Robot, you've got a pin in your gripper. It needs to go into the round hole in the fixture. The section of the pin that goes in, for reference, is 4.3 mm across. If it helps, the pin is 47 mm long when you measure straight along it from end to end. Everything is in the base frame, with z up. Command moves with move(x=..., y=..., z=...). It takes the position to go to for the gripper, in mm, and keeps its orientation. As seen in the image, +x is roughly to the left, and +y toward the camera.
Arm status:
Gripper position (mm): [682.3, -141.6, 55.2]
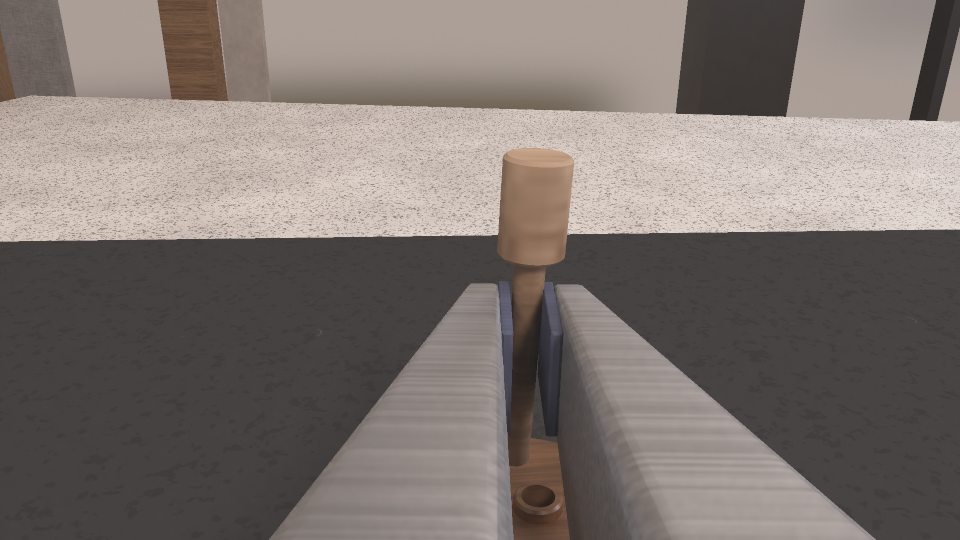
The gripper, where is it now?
[682.3, -141.6, 55.2]
